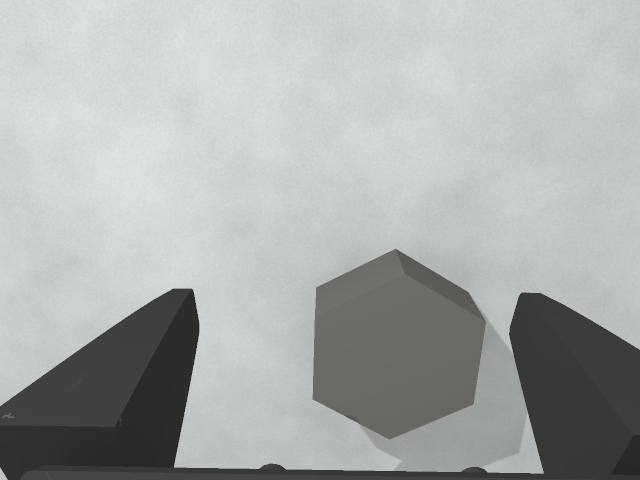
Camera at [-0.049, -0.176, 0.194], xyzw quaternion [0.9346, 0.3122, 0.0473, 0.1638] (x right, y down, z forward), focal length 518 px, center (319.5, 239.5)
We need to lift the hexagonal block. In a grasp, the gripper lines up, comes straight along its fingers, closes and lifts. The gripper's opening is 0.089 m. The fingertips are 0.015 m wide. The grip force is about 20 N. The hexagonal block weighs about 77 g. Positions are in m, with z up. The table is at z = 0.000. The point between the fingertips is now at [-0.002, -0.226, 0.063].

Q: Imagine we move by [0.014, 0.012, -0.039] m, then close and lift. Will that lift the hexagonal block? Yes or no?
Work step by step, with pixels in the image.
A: Open fingertips: [275, 255] and [529, 258]
Their height above the table: 0.024 m
Way in: clear.
The fingers overlap it by 0.003 m from their tips.
They meet a corner or a slope.
That's too steep for friction to hold.
Answer: No
